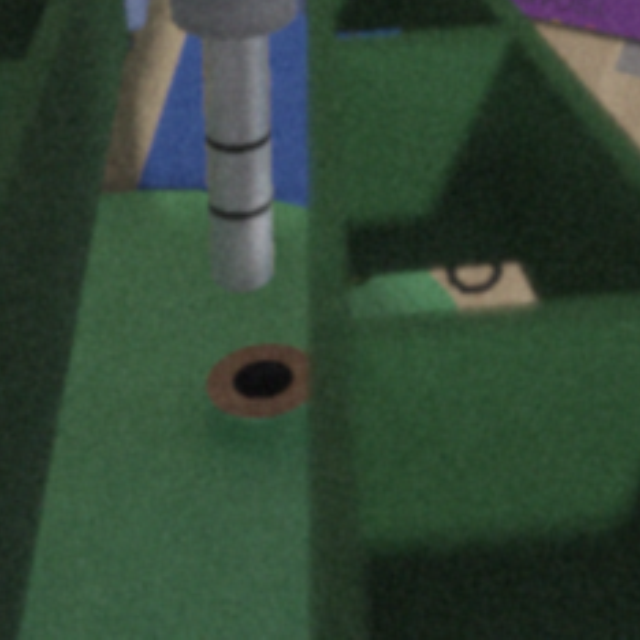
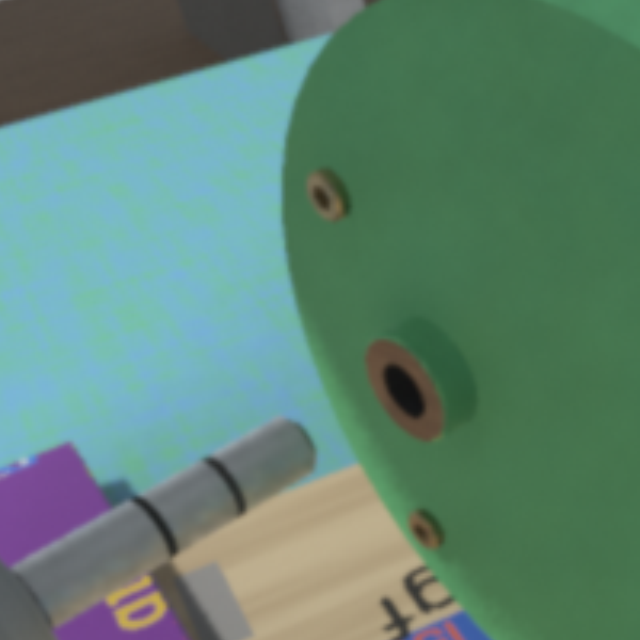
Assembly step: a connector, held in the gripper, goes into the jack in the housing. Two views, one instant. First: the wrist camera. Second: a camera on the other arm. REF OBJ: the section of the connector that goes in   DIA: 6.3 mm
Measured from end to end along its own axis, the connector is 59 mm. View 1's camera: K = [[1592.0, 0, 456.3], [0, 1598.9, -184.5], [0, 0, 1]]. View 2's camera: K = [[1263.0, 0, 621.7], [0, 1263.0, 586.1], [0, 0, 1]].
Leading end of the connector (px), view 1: (242, 280)
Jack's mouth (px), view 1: (263, 379)
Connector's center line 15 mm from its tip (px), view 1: (238, 150)
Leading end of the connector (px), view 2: (302, 440)
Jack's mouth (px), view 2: (404, 390)
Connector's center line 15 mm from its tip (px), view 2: (171, 517)
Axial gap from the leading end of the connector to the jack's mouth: 13.8 mm
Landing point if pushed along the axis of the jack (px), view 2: (407, 376)
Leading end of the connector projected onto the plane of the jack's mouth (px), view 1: (249, 393)

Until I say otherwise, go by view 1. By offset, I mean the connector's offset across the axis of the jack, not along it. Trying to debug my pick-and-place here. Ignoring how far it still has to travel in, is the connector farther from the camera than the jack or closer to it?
Closer

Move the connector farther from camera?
Yes
